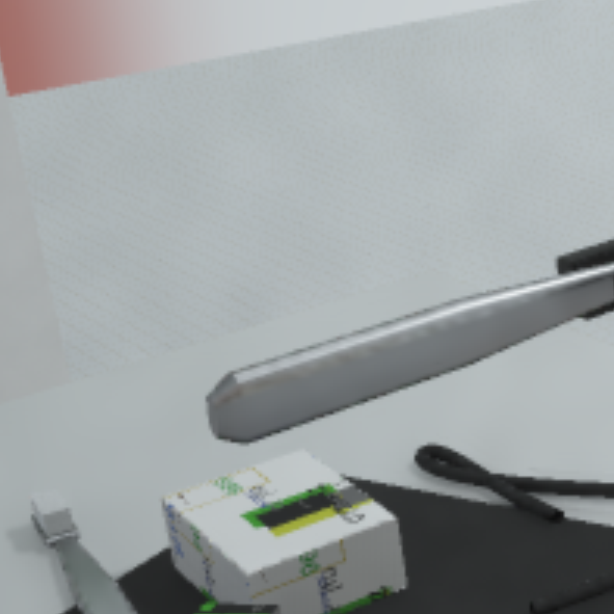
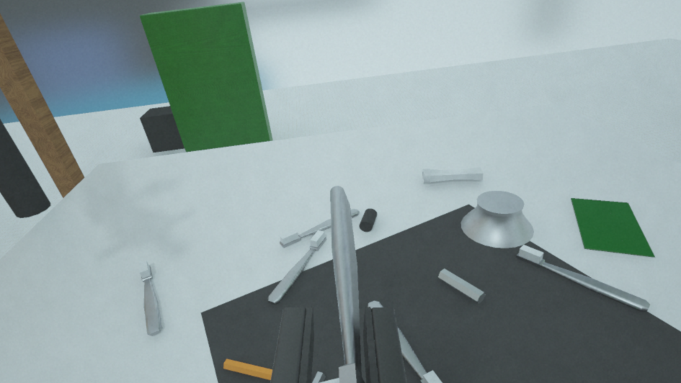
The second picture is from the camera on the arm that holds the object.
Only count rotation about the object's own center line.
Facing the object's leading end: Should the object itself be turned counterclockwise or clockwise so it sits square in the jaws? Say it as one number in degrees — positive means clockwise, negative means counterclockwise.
-19

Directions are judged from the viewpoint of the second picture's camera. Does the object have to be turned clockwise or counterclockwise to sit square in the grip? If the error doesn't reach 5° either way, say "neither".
Clockwise

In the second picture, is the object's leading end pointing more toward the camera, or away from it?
Away
